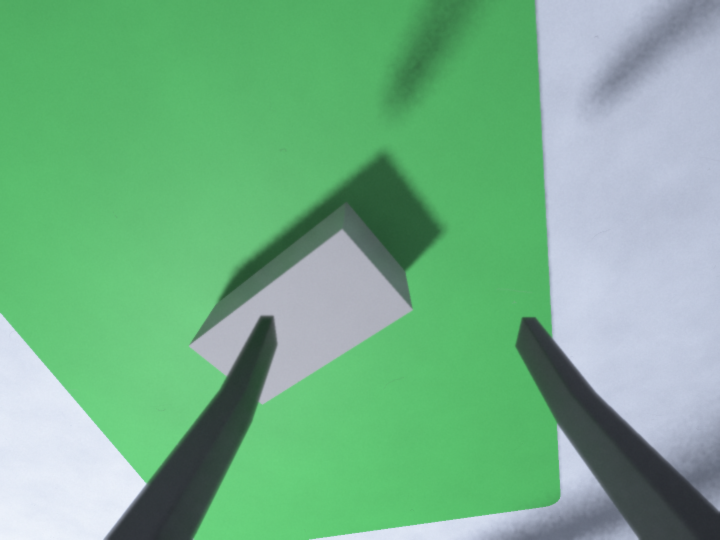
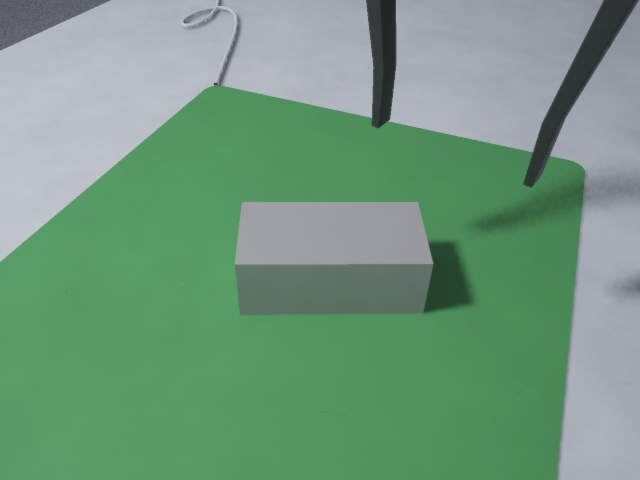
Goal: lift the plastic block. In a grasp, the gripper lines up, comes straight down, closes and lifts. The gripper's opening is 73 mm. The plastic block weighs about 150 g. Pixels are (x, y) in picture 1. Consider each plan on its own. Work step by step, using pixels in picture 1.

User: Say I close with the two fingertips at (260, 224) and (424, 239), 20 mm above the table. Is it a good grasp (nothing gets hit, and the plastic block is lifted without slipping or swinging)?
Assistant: Way in: clear.
The fingers overlap it by 15 mm from their tips.
They meet a corner or a slope.
That's too steep for friction to hold.
Answer: No

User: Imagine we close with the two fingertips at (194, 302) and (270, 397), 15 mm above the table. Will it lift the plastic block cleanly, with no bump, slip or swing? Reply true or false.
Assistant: Way in: clear.
The fingers overlap it by 21 mm from their tips.
They meet a corner or a slope.
That's too steep for friction to hold.
Answer: false

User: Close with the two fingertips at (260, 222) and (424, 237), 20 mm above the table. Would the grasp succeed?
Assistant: Way in: clear.
The fingers overlap it by 16 mm from their tips.
They meet a corner or a slope.
That's too steep for friction to hold.
Answer: No.

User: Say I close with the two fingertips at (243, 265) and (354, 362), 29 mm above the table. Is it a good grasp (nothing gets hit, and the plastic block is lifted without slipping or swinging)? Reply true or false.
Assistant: Way in: clear.
The fingers overlap it by 7 mm from their tips.
Width at the pads: 48 mm
Once gripped, the pads press on it head-on.
Weight: about 150 g
Center of mass: (302, 307), 3 mm horizontally from the middle of where it's gripped
The pads can hold that.
Answer: true

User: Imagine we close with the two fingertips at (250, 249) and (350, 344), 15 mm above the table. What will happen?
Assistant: Way in: clear.
The fingers overlap it by 21 mm from their tips.
Width at the pads: 48 mm
Once gripped, the pads press on it head-on.
Weight: about 150 g
Center of mass: (302, 307), 1 mm horizontally from the middle of where it's gripped
The pads can hold that.
Answer: It's held firmly, and lifts cleanly.

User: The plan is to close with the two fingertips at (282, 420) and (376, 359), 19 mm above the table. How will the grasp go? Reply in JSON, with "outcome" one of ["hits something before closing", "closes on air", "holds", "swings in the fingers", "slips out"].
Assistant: Way in: clear.
Between the pads: nothing. They close 19 mm to the side of it.
Answer: {"outcome": "closes on air"}
